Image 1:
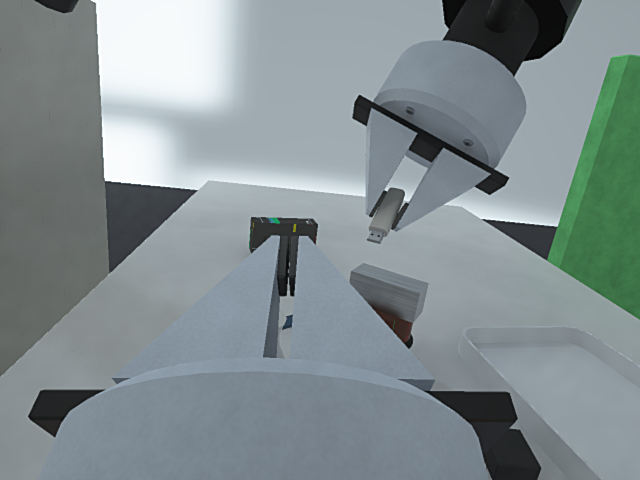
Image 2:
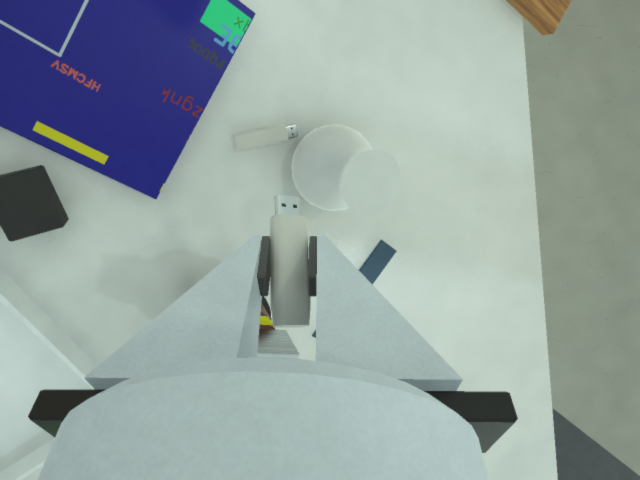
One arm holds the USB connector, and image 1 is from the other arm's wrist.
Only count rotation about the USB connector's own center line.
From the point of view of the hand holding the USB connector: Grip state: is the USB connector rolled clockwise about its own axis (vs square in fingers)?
Yes
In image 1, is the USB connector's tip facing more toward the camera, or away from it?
Toward
